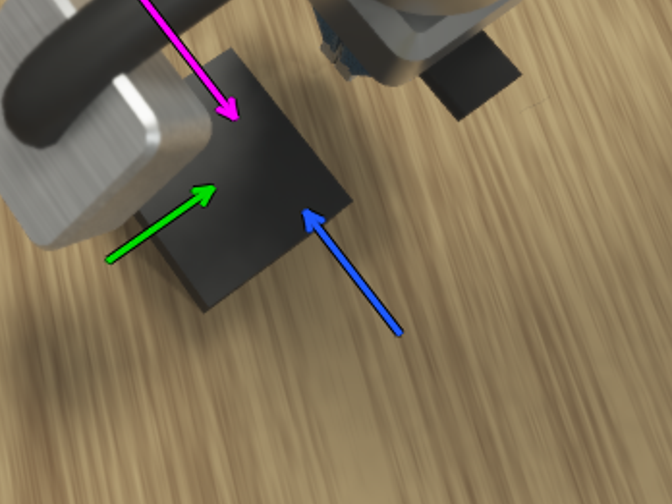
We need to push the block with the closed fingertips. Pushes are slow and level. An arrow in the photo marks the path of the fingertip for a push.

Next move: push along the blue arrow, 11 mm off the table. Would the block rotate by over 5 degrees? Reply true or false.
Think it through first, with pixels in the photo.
The push goes from [399, 332] to [306, 212].
In the photo, it goes mostly up.
The center of mass is at [216, 185]. Projected to the push's height, it's at [215, 191].
The push's line passes right of the center of mass.
Pushing up, right of the center of mass, turns it counterclockwise.
Answer: true
